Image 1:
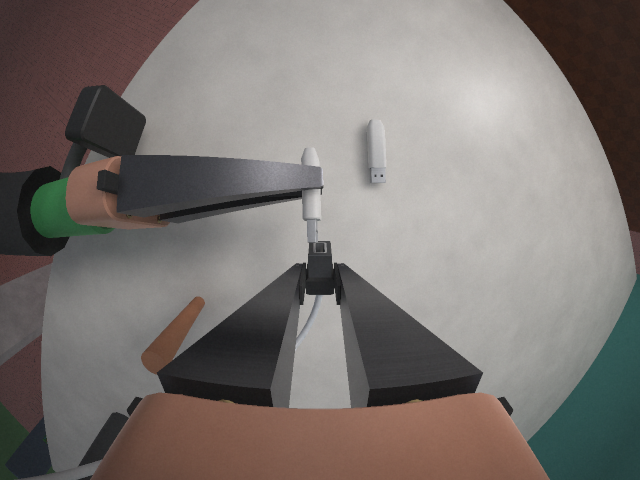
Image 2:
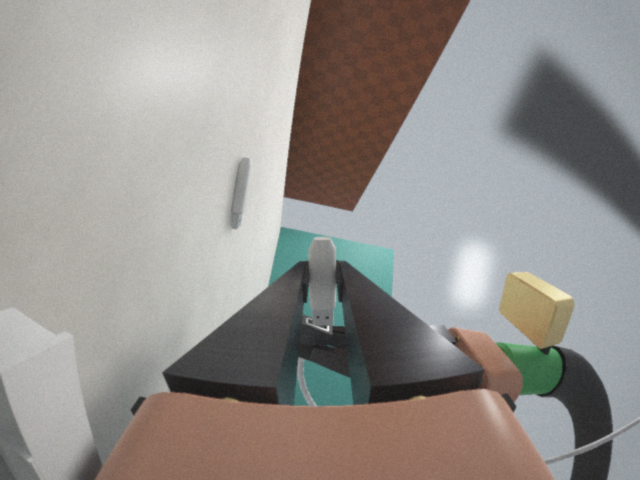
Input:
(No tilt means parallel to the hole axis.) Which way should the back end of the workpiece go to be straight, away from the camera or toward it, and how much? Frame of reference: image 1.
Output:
Toward the camera, 23 degrees.
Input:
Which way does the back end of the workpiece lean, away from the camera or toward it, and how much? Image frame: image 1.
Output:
Away from the camera, 23 degrees.
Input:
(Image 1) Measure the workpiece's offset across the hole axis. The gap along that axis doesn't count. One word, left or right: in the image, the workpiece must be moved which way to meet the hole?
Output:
right
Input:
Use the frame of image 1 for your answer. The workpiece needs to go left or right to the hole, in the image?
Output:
Right
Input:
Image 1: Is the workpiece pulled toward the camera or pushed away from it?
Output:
pulled
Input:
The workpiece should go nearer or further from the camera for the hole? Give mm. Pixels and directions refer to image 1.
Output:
Further, 2 mm.
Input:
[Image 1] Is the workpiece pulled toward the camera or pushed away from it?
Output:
pulled
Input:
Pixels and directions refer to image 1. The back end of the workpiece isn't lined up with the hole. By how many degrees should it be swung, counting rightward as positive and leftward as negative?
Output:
+2°
